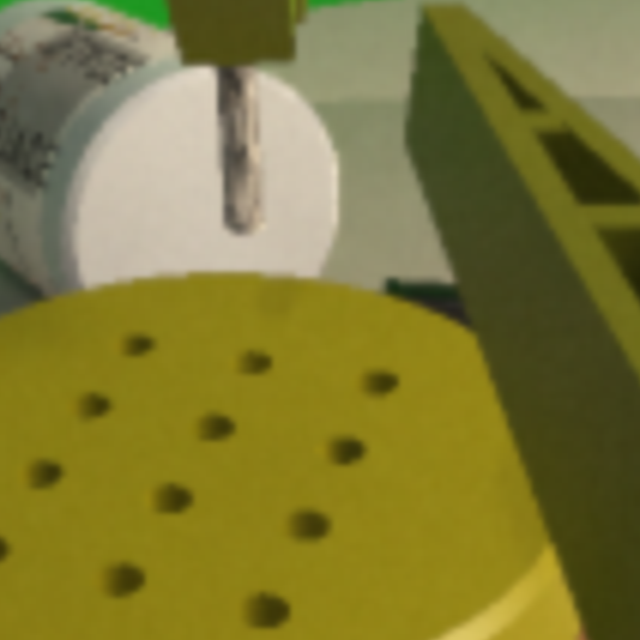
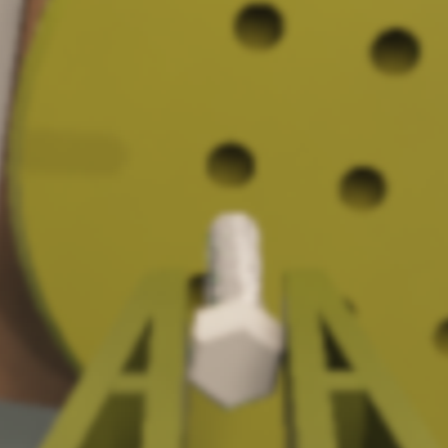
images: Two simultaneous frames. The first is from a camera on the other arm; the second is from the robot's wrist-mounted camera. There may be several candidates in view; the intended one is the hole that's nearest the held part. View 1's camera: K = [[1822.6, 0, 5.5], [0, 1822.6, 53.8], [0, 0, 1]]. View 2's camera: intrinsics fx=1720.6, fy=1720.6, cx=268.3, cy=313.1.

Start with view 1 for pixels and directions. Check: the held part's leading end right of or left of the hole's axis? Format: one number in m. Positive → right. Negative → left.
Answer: 0.000
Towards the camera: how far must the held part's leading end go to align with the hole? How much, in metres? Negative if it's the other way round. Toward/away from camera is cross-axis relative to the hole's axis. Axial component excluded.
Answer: 0.000
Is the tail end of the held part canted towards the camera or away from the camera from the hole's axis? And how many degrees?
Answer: 0°
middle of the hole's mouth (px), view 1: x=250, y=363
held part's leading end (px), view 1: x=244, y=225
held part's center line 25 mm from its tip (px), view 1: x=235, y=72
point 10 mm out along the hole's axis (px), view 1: x=247, y=306
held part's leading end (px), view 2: x=233, y=235
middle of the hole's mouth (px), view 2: x=230, y=165
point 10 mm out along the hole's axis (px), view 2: x=231, y=194
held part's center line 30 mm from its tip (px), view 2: x=235, y=349
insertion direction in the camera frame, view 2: [-0.03, -0.44, 0.90]
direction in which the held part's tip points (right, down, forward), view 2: [-0.03, -0.44, 0.90]
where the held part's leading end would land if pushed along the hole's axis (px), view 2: x=231, y=163
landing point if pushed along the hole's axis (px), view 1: x=252, y=363
